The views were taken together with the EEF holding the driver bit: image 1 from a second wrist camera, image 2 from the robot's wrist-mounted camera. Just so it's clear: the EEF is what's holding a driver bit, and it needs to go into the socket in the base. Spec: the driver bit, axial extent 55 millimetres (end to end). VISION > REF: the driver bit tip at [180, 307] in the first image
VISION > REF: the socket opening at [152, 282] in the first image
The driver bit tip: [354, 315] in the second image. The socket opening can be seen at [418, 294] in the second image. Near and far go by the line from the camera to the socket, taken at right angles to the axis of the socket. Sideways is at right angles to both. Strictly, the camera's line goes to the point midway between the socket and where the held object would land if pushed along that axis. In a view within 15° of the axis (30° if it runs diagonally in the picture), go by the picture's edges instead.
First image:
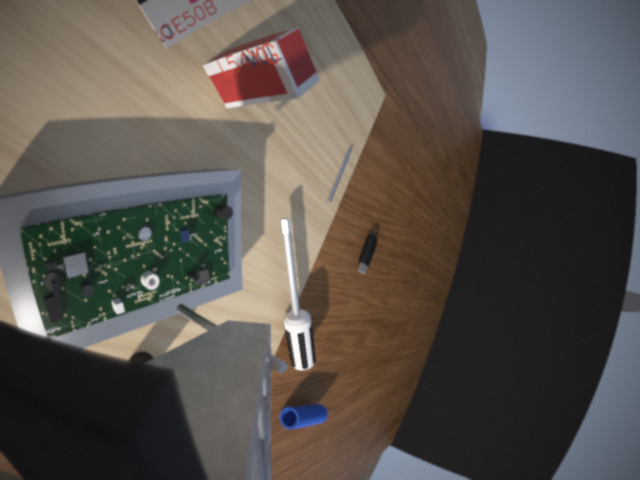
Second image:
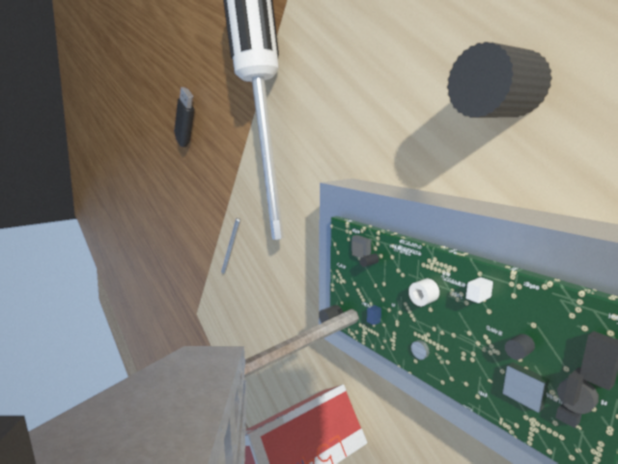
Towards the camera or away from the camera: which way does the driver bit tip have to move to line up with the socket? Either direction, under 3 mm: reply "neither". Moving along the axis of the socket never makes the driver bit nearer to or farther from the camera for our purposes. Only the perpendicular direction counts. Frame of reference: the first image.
neither
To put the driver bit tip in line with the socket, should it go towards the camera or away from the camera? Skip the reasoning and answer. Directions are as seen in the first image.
Towards
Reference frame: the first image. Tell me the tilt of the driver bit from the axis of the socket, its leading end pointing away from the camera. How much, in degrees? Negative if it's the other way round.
3.2
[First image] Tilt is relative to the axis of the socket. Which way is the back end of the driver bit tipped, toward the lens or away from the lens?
Toward the lens
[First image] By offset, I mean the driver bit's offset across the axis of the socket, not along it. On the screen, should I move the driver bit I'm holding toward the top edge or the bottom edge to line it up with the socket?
top
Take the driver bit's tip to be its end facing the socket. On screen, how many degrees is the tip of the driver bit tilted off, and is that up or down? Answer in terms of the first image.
3.1°, down
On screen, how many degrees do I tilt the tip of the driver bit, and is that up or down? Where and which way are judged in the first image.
3.1°, up
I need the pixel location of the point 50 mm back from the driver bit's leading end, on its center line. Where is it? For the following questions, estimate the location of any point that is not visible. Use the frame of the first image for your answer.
[270, 360]
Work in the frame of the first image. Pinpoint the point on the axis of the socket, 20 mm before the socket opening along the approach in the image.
[171, 298]
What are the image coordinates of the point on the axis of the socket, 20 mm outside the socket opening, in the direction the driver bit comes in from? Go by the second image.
[372, 313]
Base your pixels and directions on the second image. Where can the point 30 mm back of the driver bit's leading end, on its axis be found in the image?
[255, 363]
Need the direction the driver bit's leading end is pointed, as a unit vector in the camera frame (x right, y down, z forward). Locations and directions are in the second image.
[0.79, -0.24, 0.56]
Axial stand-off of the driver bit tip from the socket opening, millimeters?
27 mm
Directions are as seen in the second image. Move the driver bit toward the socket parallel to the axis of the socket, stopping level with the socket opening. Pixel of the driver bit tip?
[419, 289]
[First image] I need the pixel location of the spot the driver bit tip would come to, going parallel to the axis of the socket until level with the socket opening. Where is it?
[152, 285]
